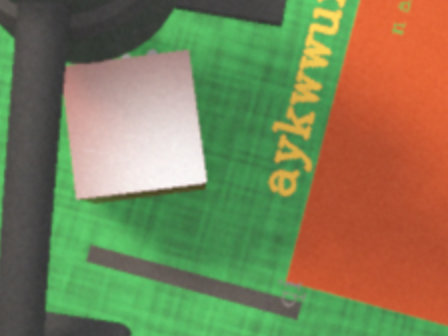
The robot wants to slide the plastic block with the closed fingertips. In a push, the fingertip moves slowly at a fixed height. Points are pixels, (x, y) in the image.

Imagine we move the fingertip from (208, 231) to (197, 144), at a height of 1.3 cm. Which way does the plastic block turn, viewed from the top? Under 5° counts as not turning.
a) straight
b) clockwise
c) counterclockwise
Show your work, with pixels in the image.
In the image, it goes mostly up.
The center of mass is at (138, 132). Projected to the push's height, it's at (141, 136).
The push's line passes right of the center of mass.
Pushing up, right of the center of mass, turns it counterclockwise.
Answer: c
